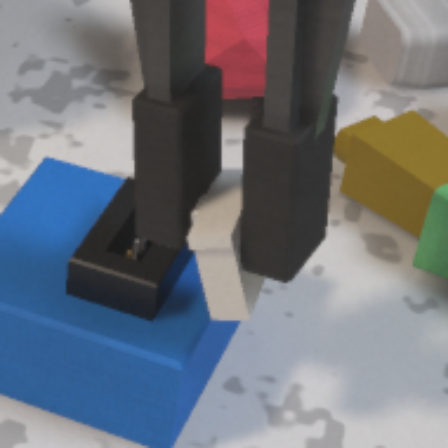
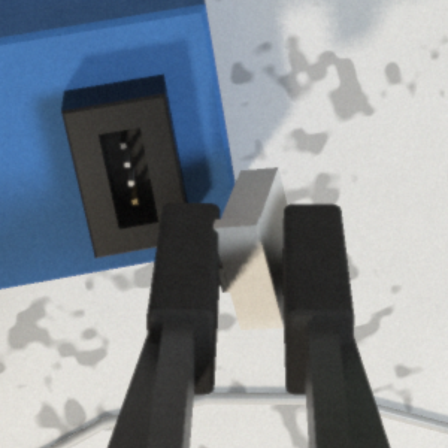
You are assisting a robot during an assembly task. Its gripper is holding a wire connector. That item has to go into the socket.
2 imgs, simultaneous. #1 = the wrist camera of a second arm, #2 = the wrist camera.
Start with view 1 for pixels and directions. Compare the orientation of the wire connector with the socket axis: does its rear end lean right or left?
left

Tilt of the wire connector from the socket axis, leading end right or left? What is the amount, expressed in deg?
right, 18°

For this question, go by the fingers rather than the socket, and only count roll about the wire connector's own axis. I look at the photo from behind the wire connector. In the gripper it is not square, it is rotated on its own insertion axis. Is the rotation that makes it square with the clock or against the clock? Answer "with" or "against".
with

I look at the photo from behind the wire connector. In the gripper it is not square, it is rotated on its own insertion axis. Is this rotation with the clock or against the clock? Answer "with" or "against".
against

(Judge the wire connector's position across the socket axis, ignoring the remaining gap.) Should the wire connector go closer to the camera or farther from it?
Farther

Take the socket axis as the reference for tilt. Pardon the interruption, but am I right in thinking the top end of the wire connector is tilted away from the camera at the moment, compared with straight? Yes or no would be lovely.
Yes

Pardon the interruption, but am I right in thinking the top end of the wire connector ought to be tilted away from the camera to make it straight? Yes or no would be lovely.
No

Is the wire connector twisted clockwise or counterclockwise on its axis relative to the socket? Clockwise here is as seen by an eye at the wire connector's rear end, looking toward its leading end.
counterclockwise

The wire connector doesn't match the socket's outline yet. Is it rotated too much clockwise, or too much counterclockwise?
It's rotated too much counterclockwise.

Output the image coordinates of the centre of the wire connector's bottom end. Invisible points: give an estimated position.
(243, 288)

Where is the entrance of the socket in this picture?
(141, 227)

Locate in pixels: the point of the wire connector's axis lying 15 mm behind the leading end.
(224, 203)

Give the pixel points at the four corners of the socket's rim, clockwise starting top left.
(142, 196), (176, 206), (140, 261), (105, 250)

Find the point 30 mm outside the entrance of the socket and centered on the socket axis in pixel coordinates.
(162, 58)

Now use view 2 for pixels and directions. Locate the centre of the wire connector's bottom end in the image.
(271, 212)

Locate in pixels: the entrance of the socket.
(129, 179)

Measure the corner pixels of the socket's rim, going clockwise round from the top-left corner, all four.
(98, 134), (140, 127), (159, 222), (118, 229)

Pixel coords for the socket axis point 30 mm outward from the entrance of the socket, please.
(128, 304)

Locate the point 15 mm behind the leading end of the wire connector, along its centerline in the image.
(248, 277)

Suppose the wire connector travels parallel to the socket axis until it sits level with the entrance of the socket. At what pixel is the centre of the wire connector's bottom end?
(270, 207)

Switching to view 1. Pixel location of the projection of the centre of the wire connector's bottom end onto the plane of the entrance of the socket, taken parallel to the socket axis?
(242, 296)

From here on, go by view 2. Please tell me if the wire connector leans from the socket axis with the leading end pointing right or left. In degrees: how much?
right, 18°

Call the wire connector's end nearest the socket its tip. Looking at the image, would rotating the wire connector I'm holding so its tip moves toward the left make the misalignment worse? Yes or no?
No
